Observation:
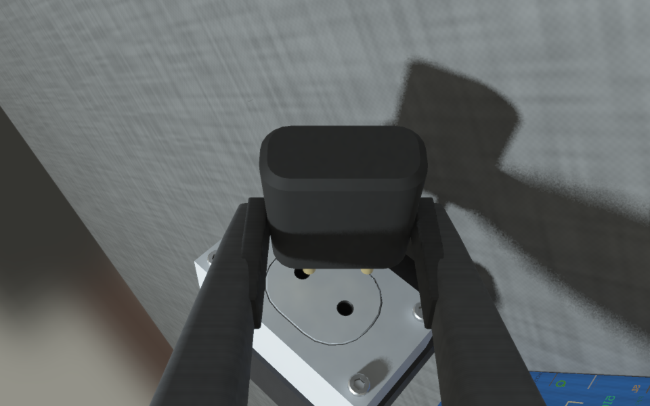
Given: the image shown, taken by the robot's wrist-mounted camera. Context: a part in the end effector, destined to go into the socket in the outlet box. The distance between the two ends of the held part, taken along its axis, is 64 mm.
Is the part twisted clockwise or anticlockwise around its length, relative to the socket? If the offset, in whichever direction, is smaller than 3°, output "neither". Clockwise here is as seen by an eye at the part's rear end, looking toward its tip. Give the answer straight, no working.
anticlockwise
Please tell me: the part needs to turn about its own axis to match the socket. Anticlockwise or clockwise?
clockwise
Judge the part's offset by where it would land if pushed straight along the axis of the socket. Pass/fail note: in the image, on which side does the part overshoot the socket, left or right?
Right
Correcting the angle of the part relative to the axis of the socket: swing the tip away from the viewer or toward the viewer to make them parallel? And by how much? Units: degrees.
5° toward
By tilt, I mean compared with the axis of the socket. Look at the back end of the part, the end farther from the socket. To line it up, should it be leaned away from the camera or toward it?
Away
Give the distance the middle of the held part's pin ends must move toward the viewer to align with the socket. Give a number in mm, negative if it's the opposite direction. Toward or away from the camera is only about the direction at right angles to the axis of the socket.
+6.3
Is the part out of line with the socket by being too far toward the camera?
No
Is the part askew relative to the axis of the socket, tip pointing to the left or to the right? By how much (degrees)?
4° right
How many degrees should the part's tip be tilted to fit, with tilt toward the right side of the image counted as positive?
-4°
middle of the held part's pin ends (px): (338, 269)
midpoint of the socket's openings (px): (323, 289)
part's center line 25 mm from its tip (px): (339, 232)
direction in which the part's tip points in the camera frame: [0.00, 0.53, 0.85]
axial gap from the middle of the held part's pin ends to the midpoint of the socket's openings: 4.3 mm
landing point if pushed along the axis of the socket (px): (337, 275)
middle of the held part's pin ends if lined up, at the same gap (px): (324, 283)
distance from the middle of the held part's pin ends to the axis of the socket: 7.3 mm
